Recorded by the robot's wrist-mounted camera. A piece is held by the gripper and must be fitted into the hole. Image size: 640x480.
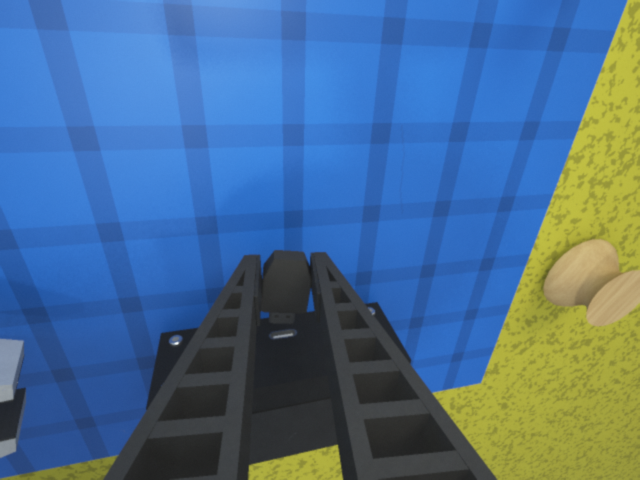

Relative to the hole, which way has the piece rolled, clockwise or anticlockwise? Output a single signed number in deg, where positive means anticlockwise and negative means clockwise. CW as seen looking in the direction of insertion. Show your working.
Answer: Across its tip, its midline runs from [268, 320] to [293, 321]
Matched to the hole, that would run from [268, 322] to [293, 320]
So it's rolled about 7° clockwise
So: -7
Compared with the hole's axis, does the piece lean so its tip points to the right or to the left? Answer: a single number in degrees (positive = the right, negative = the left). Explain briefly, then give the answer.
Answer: Tip at [281, 321]
20 mm back along its center line: [287, 271]
If it were straight, that would be at [279, 270]
The difference has a component of 8.2 px to the right
At about 3.41 px/mm, that's 8.2 / 3.41 = 2.4 mm
Its back end leans asin(2.4 / 20) = 7° that way, so its tip points to the left
So: -7
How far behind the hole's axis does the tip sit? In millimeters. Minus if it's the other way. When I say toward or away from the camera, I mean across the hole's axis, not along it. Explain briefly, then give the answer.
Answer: Tip at [281, 321], hole at [283, 334]
Gap along the axis ≈ 9.0 mm
Pushed straight in, it lands at [282, 341]
Its miss has a component of 7.5 px toward the viewer
Scale that way ≈ 2.14 px/mm
Offset = 7.5 / 2.14 = 3.5 mm
So: -3.5
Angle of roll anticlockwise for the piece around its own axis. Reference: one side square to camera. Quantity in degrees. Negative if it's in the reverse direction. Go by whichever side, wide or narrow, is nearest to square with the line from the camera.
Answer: 6
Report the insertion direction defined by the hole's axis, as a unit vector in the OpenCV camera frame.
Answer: [-0.02, 0.87, 0.49]
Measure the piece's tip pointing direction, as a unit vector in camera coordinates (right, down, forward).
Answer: [-0.15, 0.85, 0.51]
